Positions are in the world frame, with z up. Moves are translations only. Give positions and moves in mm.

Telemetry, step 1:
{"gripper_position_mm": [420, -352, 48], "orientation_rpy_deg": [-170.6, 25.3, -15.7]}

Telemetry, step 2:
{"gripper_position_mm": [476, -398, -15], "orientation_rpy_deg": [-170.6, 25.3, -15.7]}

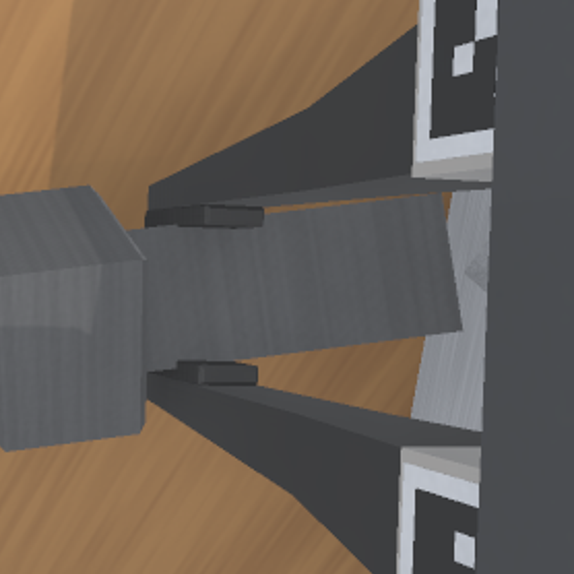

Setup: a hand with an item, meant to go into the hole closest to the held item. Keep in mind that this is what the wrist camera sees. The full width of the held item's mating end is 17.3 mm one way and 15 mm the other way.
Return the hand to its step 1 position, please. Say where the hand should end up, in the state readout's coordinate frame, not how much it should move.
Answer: [420, -352, 48]
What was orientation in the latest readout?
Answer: [-170.6, 25.3, -15.7]
